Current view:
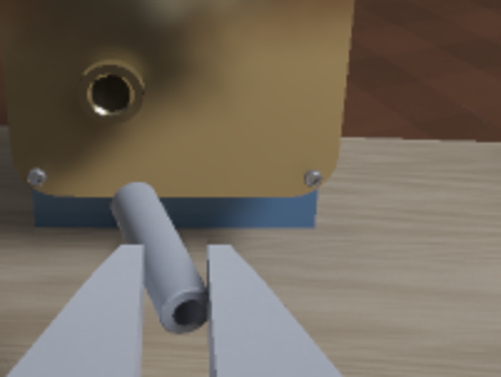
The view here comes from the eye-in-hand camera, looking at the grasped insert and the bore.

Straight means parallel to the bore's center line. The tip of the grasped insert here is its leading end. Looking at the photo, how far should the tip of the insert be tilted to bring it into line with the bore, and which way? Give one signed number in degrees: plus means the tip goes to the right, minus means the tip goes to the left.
18°
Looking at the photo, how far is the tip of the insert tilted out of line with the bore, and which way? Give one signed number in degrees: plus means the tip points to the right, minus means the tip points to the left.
-18°
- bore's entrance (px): [110, 94]
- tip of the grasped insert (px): [133, 202]
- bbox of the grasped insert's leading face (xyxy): [111, 182, 156, 222]
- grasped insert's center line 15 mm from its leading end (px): [160, 256]
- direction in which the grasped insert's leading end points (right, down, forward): [-0.30, -0.41, 0.86]
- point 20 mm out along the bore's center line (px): [102, 140]
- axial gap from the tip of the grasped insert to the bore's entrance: 42.2 mm
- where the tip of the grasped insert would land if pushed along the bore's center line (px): [143, 92]
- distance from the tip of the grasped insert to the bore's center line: 7.1 mm
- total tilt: 18 deg
